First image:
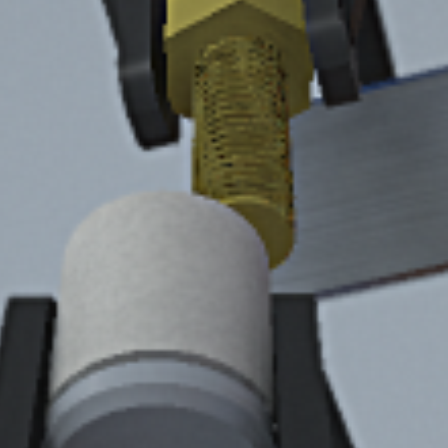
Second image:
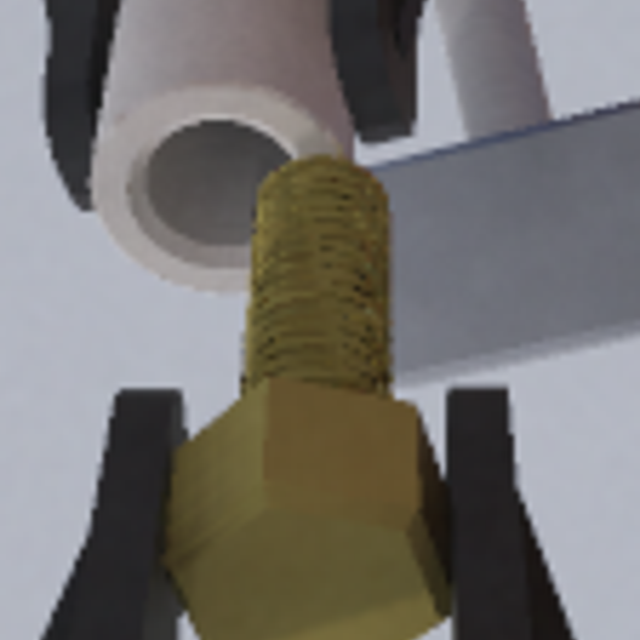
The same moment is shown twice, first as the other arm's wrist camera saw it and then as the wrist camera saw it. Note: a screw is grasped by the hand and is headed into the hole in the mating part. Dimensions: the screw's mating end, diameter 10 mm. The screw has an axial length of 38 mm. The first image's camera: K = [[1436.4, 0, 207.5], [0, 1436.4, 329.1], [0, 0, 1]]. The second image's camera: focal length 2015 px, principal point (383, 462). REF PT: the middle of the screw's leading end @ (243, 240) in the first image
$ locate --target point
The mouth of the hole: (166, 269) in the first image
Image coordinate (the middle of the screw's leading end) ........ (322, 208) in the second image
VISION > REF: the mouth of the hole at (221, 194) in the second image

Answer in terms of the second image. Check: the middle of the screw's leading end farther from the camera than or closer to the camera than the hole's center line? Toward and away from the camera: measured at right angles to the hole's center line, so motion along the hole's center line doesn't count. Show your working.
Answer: Tip at (322, 208), hole at (221, 194)
Gap along the axis ≈ 2.0 mm
Pushed straight in, it lands at (323, 191)
Its miss has a component of 10.9 px closer to the camera
Scale that way ≈ 11.27 px/mm
Offset = 10.9 / 11.27 = 1.0 mm
Answer: Closer
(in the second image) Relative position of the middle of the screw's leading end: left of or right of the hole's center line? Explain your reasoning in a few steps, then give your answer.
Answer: Tip at (322, 208), hole at (221, 194)
Gap along the axis ≈ 2.0 mm
Pushed straight in, it lands at (323, 191)
Its miss has a component of 101.3 px right
Scale that way ≈ 13.87 px/mm
Offset = 101.3 / 13.87 = 7.3 mm
Answer: Right
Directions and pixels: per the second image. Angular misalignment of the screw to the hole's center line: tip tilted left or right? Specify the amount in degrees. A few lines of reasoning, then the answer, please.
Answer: Tip at (322, 208)
30 mm back along its center line: (312, 504)
If it were straight, that would be at (311, 504)
The difference has a component of 0.7 px right
At about 16.48 px/mm, that's 0.7 / 16.48 = 0.0 mm
Its tail end leans asin(0.0 / 30) = 0° that way
Answer: 0°
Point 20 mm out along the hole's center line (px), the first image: (170, 142)
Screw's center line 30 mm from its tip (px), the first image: (239, 63)
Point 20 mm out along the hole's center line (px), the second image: (203, 377)
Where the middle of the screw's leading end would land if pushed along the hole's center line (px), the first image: (243, 254)
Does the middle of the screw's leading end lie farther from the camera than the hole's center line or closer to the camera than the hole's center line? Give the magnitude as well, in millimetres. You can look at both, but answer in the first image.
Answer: Closer, 1.9 mm
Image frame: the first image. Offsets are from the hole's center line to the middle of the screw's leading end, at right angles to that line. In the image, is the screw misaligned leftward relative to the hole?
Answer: No
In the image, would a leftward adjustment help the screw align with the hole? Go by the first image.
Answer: Yes
